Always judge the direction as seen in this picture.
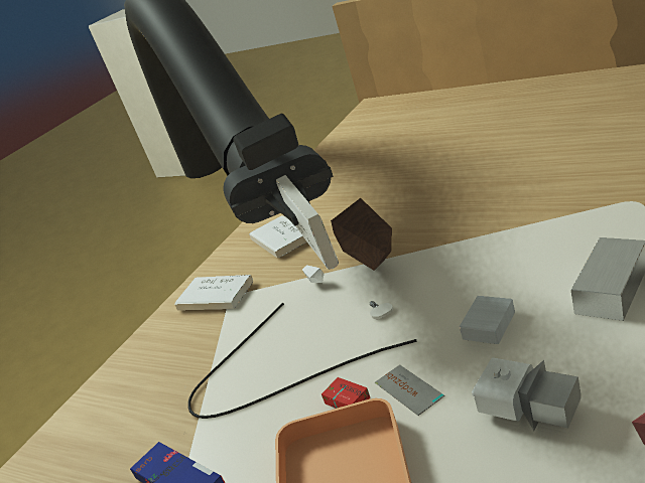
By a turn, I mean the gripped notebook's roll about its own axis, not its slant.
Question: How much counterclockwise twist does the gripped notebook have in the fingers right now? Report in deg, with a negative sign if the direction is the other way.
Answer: +4
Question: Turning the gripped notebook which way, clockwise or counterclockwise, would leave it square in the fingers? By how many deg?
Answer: Clockwise, 4 degrees
